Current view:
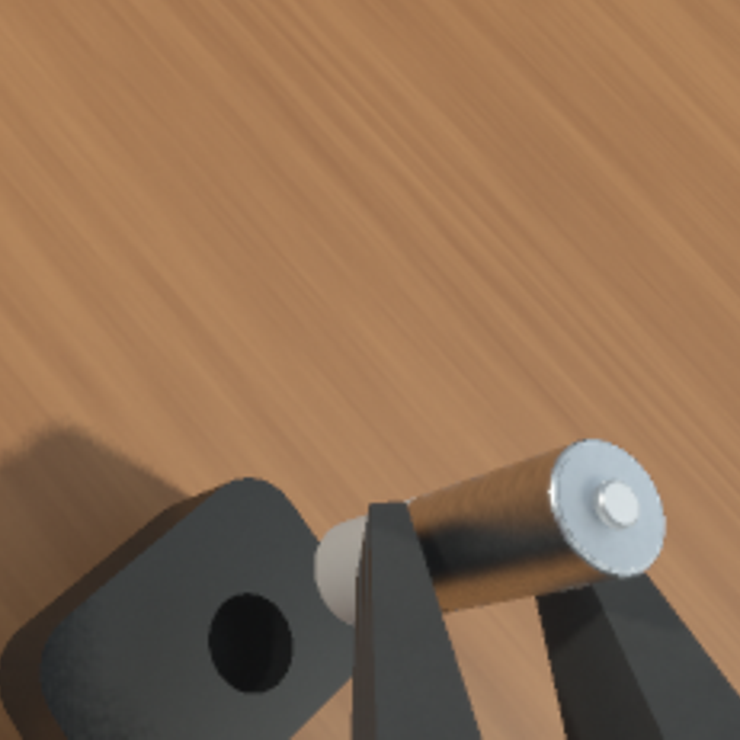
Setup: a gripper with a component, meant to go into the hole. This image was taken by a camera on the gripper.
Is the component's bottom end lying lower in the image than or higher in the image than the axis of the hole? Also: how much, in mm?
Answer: 5.2 mm higher

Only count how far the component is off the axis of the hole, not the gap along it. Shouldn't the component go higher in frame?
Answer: No

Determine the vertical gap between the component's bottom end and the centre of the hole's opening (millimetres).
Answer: 26.0

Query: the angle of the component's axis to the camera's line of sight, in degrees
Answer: 28

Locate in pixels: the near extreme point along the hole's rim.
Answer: x=209, y=649

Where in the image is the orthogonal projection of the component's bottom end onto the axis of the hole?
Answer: x=343, y=632

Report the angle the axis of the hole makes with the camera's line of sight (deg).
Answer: 22

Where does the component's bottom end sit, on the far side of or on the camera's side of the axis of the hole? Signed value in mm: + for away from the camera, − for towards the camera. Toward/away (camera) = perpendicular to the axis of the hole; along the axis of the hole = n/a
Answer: 3.1

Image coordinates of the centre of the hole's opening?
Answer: x=251, y=642

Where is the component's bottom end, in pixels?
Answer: x=357, y=574

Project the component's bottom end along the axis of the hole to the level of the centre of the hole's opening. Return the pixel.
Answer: x=265, y=592

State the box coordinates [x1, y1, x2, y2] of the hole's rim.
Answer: [208, 593, 292, 694]

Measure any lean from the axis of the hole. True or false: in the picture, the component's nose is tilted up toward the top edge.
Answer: False

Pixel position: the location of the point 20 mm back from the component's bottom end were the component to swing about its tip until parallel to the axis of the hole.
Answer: x=450, y=555

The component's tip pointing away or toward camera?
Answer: toward

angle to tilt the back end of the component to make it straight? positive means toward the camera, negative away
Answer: +2°

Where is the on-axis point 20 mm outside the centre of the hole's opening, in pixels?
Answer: x=319, y=634

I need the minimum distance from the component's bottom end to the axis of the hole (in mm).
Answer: 6.0

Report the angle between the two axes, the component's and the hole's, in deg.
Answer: 3
